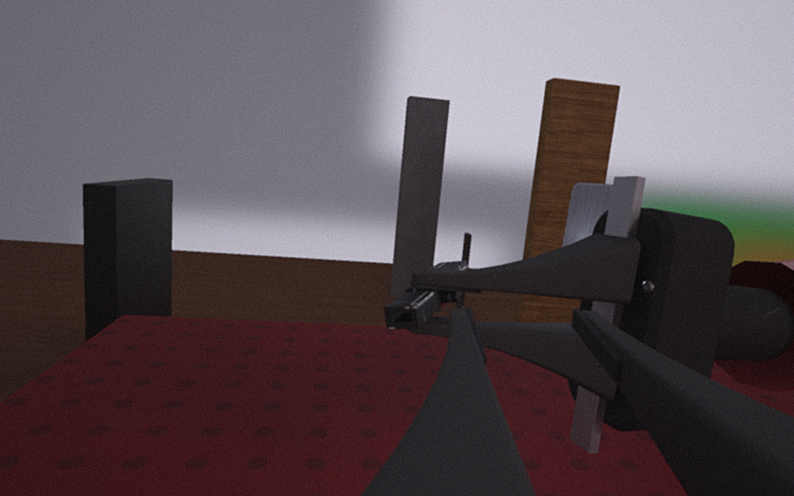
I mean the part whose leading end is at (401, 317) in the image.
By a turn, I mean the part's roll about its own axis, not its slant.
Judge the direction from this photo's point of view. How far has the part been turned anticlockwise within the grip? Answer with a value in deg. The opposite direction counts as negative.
14
